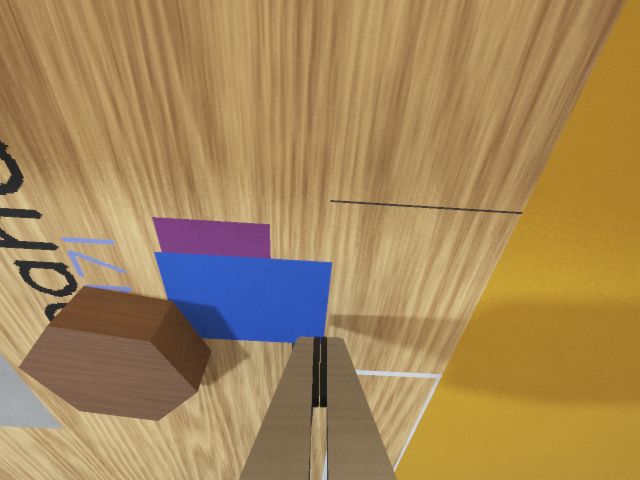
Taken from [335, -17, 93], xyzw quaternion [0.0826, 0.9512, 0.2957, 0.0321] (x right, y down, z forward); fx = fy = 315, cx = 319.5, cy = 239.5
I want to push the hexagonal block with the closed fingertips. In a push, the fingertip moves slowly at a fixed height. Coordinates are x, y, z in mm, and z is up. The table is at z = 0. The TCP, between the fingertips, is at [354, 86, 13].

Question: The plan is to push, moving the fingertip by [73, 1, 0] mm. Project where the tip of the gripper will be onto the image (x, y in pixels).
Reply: [152, 360]

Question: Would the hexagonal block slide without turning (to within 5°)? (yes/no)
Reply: yes
